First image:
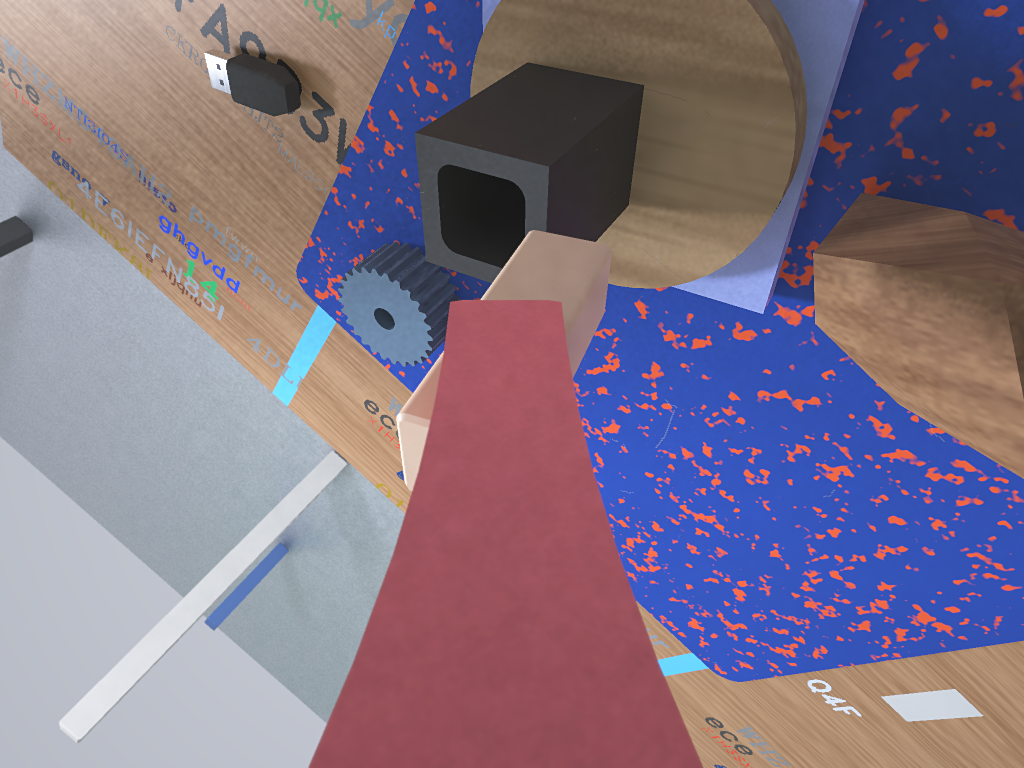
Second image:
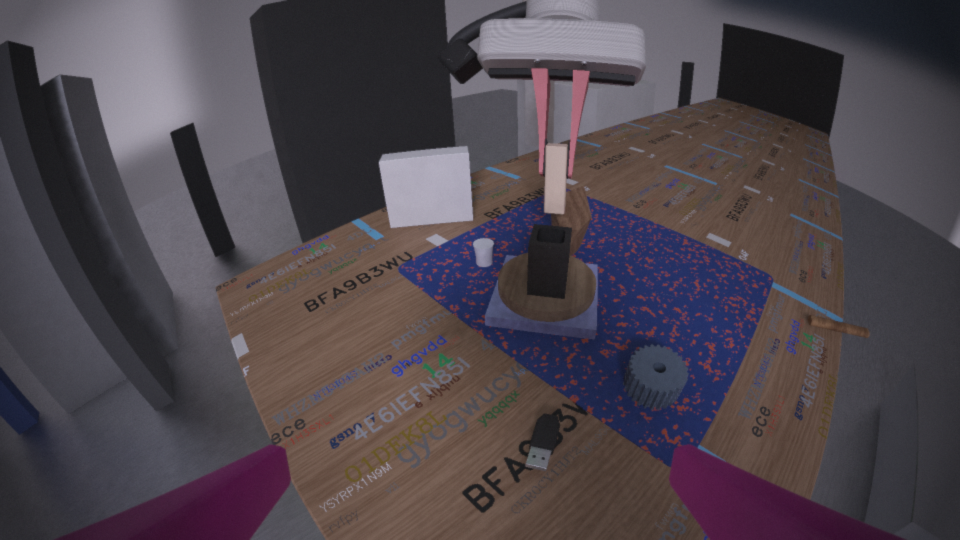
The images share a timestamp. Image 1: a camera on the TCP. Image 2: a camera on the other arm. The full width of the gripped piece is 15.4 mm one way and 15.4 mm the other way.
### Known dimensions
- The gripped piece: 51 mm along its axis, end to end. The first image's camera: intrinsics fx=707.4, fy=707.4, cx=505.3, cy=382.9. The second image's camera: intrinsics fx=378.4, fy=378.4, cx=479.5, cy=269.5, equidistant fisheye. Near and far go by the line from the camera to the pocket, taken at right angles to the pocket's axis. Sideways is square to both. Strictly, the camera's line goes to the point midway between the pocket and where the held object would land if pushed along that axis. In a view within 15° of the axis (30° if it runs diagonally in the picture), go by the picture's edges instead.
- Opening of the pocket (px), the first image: (481, 219)
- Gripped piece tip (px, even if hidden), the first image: (567, 272)
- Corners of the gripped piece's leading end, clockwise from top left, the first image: (532, 230), (609, 246), (601, 312), (529, 296)
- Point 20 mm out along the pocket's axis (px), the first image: (424, 267)
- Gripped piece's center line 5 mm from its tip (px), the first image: (559, 287)
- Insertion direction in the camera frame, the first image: [0.50, -0.59, 0.64]
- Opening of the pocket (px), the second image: (551, 235)
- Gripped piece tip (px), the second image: (554, 210)
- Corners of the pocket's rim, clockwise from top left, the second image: (539, 227), (565, 230), (564, 244), (535, 241)
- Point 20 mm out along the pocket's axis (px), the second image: (552, 210)
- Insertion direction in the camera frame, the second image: [0.05, 0.81, 0.59]
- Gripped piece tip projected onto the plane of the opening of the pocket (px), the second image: (554, 220)
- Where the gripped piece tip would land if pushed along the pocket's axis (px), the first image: (587, 251)
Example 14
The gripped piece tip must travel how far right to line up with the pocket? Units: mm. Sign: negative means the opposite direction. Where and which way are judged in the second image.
-1.6
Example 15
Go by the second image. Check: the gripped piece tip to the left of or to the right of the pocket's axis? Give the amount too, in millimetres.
1.6 mm right
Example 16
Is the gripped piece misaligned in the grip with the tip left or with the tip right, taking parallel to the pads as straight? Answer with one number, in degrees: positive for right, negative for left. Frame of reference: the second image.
1
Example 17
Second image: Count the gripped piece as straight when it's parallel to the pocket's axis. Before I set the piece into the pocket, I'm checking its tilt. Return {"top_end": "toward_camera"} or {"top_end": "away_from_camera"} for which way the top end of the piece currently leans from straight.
{"top_end": "away_from_camera"}
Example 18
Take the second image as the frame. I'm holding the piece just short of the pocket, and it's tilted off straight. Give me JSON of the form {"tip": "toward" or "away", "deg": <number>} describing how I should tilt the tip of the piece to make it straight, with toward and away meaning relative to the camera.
{"tip": "away", "deg": 9}
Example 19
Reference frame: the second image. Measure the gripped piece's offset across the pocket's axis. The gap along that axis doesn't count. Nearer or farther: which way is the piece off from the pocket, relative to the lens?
Farther
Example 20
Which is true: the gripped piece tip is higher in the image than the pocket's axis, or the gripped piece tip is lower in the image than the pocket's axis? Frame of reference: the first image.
Lower
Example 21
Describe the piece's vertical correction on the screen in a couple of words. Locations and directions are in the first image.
Move it up
